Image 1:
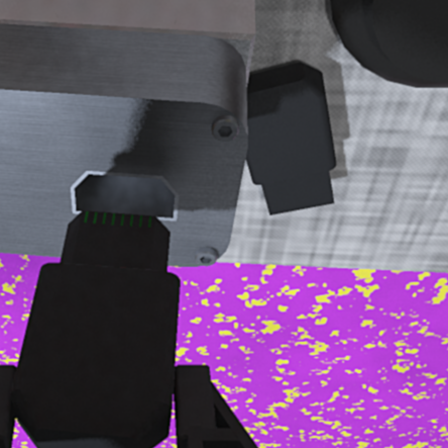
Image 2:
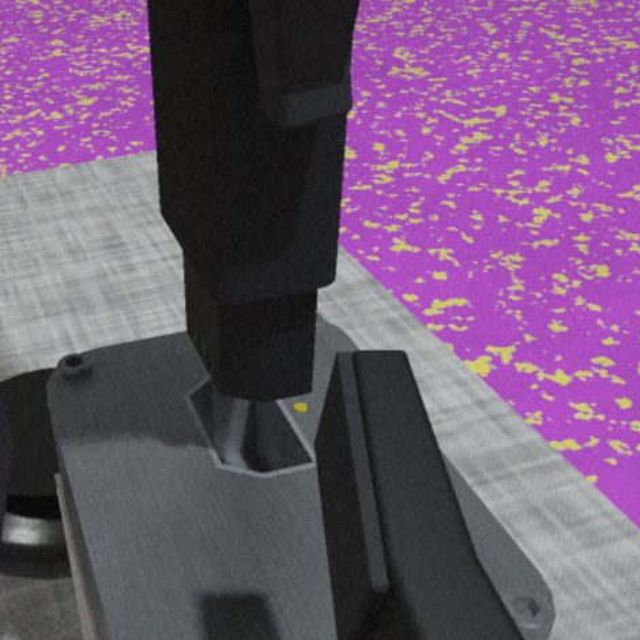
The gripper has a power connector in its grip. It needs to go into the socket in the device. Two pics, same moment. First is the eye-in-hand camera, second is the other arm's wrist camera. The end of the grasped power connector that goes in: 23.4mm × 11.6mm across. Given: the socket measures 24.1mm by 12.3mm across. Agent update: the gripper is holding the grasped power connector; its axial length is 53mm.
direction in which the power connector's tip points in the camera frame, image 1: [0.10, -0.79, 0.61]

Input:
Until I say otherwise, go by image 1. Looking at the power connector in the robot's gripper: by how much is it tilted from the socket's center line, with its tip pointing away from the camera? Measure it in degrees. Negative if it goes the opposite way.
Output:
0
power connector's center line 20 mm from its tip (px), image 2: (241, 225)
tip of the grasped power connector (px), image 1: (119, 230)
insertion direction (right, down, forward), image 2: [0.06, 0.79, 0.61]
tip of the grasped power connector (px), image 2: (241, 355)
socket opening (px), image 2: (244, 420)

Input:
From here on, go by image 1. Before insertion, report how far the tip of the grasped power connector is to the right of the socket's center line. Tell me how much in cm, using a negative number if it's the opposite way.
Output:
-0.01
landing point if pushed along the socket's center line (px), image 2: (241, 421)
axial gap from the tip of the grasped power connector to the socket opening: 1.19 cm
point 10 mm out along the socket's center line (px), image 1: (120, 225)

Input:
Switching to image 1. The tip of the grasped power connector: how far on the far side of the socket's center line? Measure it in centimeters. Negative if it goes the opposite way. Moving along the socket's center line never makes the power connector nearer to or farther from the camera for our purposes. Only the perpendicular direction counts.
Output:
-0.03
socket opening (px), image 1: (124, 196)
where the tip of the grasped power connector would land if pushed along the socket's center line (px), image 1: (124, 194)
